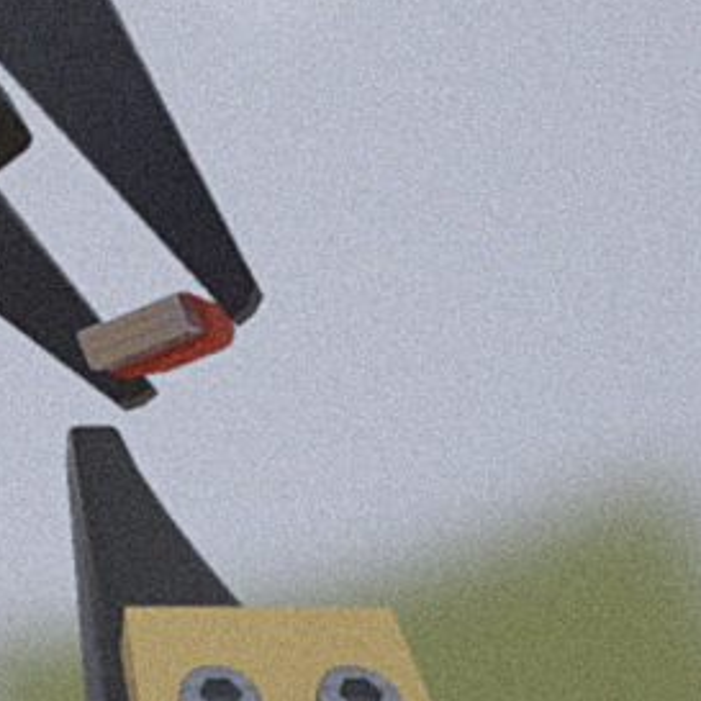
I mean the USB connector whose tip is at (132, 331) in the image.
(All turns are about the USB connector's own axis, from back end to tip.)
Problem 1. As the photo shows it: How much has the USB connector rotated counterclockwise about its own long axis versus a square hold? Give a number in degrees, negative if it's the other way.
-18
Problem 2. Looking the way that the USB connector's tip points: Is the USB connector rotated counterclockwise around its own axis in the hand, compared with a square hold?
Yes
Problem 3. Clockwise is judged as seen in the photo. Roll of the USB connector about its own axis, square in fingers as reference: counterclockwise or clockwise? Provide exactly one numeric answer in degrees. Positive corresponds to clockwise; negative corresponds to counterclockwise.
18
